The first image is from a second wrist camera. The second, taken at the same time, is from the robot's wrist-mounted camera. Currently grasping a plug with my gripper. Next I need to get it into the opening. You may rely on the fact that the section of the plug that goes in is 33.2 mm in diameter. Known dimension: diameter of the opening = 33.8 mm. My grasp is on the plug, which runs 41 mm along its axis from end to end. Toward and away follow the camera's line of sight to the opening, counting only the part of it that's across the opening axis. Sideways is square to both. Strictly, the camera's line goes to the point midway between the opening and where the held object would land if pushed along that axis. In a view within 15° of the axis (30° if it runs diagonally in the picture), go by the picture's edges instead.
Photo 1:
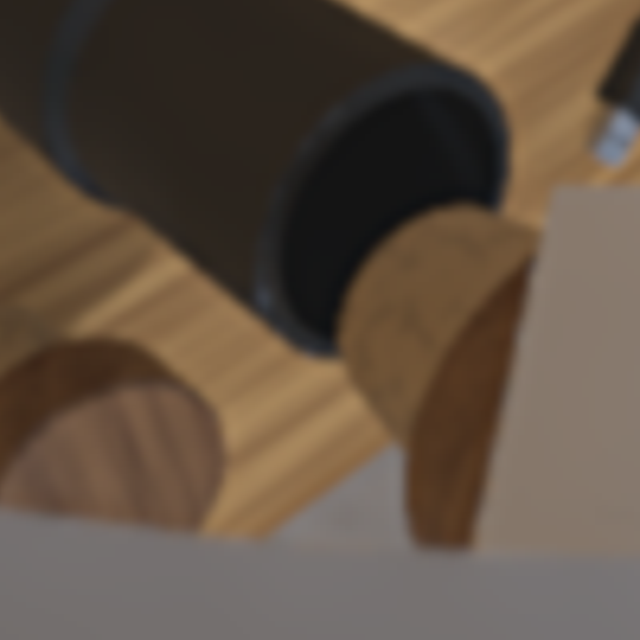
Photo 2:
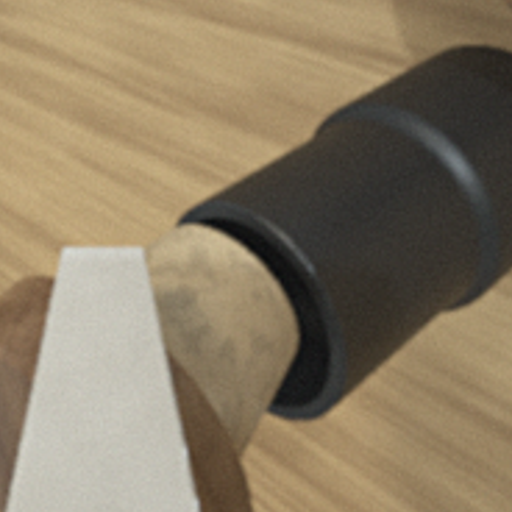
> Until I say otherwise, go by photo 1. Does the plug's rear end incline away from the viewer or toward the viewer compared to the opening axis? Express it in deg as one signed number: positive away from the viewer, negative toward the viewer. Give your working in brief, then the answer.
If it were straight, the plug would be seen about 55° from end-on
It's seen about 44° from end-on
Its rear end leans 55 - 44 = 11° toward the viewer, so its leading end points away from the viewer
So: -11
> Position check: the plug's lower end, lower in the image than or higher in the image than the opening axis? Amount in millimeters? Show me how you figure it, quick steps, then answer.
Leading end at [439, 314], opening at [395, 218]
Gap along the axis ≈ 8.3 mm
Pushed straight in, it lands at [391, 281]
Its miss has a component of 54.4 px toward the bottom of the picture
Scale that way ≈ 8.41 px/mm
Offset = 54.4 / 8.41 = 6.5 mm
So: 6.5 mm lower
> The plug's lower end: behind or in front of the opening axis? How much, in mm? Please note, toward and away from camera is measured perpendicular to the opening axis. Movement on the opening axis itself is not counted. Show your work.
Photo 1: leading end at [439, 314], opening at [395, 218]
Photo 2: leading end at [225, 296], opening at [248, 311]
Let g be the gap along the axis, d the offset away from photo 1's camera, and s the offset downward in photo 1
s ≈ 6.5 mm
In photo 1 it looks 10.2 mm out along the axis: 0.79 g + 0.62 d - 0.02 s = 10.2
In photo 2 it looks -3.8 mm across the axis (down is positive): -0.95 d + 0.32 s = -3.8
Solving: g = 8.2 mm, d = 6.2 mm
So: 6.2 mm behind
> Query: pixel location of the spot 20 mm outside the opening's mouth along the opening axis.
[519, 298]
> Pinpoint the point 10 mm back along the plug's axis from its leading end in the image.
[492, 350]
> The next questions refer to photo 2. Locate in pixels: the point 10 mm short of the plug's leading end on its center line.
[187, 337]
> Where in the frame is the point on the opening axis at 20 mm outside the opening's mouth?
[165, 370]
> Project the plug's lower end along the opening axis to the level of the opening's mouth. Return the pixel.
[258, 274]
